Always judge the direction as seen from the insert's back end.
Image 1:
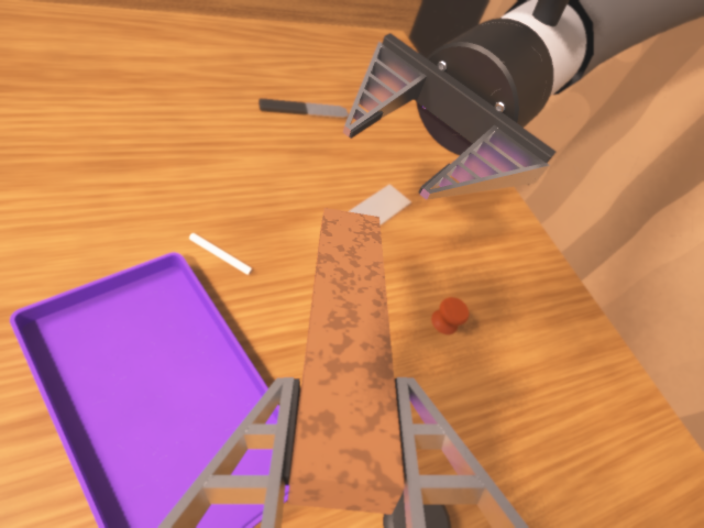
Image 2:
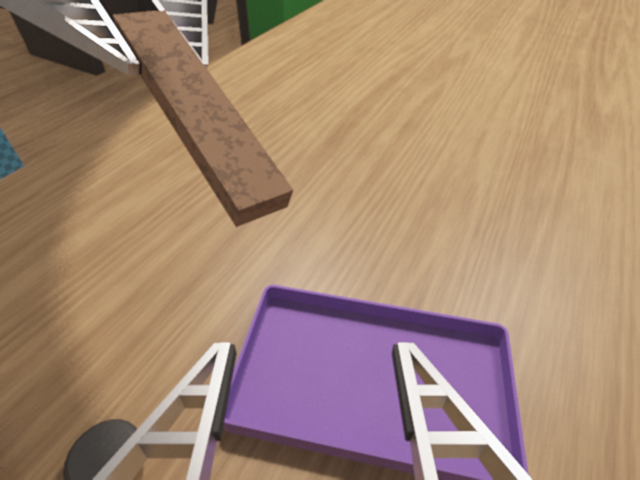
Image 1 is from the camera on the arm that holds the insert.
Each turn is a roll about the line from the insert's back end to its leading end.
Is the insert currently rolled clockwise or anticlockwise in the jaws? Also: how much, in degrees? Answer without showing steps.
11° clockwise
